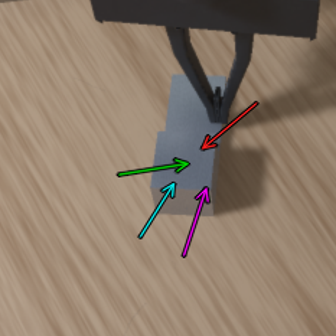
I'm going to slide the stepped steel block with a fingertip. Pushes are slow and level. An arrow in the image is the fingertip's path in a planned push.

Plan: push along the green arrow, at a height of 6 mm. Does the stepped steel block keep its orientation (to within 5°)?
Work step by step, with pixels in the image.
The push goes from (118, 174) to (187, 163).
In the image, it goes mostly right.
The center of mass is at (188, 156). Projected to the push's height, it's at (189, 163).
The push's line passes through the center of mass.
Pushing right, through the center of mass, slides it with almost no turn.
Answer: Yes
